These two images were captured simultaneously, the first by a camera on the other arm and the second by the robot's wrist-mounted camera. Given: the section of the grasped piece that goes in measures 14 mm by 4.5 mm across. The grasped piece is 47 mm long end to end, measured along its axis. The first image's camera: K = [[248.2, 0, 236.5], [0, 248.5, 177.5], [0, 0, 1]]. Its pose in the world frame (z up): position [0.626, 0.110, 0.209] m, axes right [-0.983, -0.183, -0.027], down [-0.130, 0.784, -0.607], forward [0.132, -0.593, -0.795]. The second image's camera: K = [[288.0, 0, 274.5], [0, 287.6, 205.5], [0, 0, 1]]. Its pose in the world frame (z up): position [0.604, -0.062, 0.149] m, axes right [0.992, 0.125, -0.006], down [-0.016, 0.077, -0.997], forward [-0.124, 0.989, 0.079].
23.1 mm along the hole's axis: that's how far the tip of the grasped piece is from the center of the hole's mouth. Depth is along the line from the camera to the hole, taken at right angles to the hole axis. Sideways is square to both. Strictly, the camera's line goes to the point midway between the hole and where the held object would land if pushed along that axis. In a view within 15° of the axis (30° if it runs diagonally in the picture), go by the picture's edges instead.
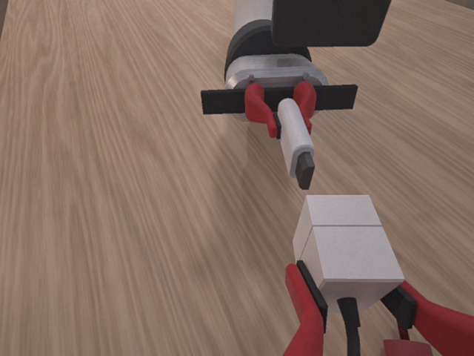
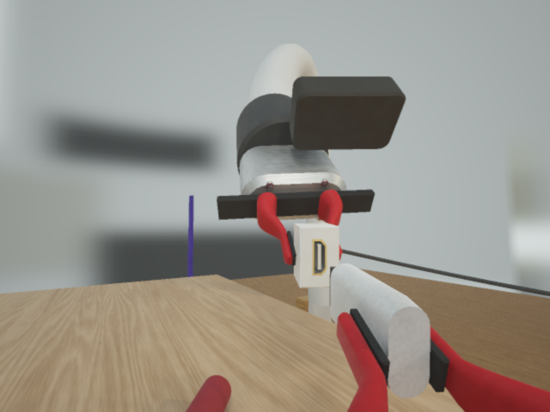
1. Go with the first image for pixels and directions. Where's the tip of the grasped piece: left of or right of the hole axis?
Left
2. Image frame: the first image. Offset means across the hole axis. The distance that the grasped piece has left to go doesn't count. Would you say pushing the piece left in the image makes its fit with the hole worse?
Yes
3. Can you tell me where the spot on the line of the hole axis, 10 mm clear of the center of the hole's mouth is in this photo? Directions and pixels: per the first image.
[319, 195]
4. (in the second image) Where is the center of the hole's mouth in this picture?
[319, 257]
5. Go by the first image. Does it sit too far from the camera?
Yes.
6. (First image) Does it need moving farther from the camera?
No.
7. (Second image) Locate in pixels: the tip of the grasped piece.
[335, 285]
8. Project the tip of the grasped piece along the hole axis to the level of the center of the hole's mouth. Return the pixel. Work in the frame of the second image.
[322, 271]
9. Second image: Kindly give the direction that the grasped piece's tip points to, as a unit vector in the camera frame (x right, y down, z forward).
[-0.11, -0.01, 0.99]
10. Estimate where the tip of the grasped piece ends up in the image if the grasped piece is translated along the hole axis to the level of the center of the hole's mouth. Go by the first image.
[318, 229]
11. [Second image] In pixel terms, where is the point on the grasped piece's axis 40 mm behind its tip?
[392, 337]
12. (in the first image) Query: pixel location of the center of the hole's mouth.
[325, 220]
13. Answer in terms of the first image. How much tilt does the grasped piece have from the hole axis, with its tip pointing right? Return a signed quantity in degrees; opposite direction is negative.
4
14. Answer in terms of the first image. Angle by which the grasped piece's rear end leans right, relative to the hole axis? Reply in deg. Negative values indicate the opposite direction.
-4
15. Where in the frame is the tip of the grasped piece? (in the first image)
[306, 179]
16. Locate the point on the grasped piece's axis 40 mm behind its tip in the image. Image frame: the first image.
[288, 121]
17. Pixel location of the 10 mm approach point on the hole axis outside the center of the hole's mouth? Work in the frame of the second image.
[324, 261]
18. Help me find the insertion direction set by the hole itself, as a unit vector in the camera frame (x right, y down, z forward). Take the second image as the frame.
[-0.05, 0.00, 1.00]
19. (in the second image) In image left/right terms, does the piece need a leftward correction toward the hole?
Yes
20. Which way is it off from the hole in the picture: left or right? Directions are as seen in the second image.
Right
